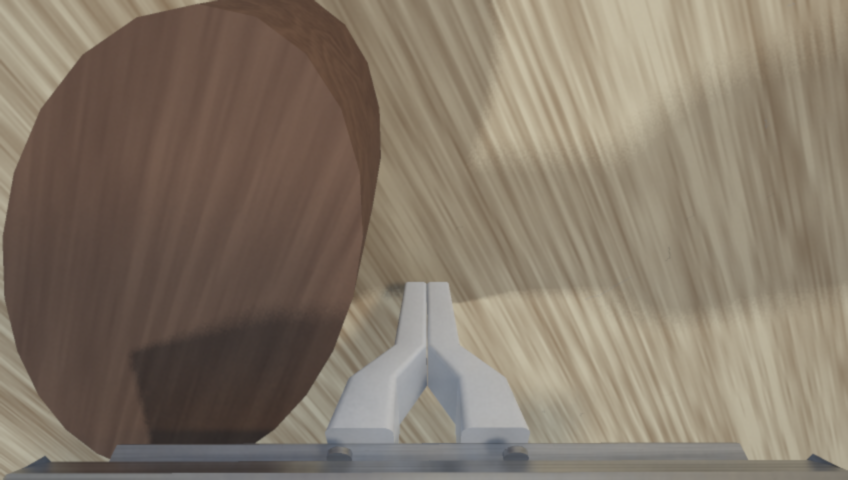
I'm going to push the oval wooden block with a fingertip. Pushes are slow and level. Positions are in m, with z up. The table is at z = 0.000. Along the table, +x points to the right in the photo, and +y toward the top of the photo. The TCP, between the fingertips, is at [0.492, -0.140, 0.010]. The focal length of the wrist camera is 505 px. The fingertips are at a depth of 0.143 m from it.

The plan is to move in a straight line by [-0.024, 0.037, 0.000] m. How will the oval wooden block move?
It slides, and turns counterclockwise by about 30° (seen from above).

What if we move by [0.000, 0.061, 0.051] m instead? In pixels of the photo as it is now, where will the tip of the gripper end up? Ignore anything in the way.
[429, 160]
